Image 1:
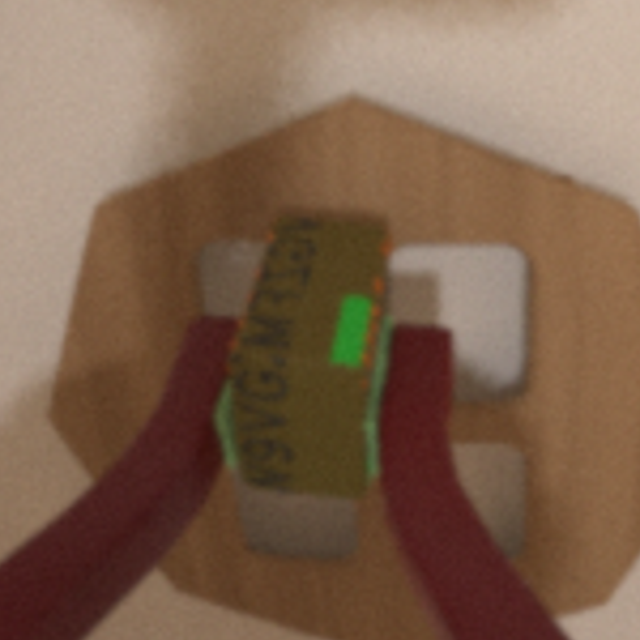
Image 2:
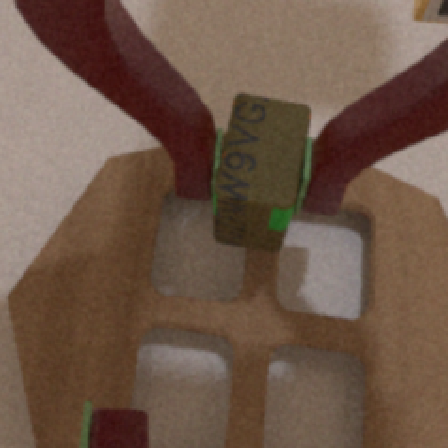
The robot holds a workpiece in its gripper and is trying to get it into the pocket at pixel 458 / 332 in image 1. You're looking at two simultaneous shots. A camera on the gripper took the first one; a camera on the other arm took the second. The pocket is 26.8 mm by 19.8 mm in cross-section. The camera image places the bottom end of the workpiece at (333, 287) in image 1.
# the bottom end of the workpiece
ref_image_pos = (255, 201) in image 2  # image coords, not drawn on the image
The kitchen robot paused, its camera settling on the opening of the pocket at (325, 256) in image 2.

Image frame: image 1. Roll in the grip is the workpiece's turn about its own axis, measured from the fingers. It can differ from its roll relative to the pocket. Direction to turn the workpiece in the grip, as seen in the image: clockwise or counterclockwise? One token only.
counterclockwise
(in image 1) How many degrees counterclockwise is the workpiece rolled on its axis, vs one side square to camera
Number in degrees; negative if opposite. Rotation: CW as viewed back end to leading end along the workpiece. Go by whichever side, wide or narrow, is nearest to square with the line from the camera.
11
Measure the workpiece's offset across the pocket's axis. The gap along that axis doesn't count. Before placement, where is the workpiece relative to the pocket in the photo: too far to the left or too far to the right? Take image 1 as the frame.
It's too far to the left.
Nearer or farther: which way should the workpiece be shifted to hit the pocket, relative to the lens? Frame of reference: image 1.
Farther
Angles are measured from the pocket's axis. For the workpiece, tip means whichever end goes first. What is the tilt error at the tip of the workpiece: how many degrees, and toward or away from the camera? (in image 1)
9° toward the camera
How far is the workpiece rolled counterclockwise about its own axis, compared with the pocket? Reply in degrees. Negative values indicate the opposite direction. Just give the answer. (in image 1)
-5
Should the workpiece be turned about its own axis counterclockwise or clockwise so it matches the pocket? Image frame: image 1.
counterclockwise
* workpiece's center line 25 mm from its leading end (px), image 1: (302, 421)
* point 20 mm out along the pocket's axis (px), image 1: (454, 417)
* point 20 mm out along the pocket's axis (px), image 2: (342, 212)
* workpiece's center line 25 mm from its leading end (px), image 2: (263, 153)
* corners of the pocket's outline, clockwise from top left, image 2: (284, 198), (373, 209), (369, 319), (275, 307)
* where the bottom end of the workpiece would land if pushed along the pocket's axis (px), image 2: (253, 210)
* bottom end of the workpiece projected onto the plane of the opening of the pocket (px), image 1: (337, 273)
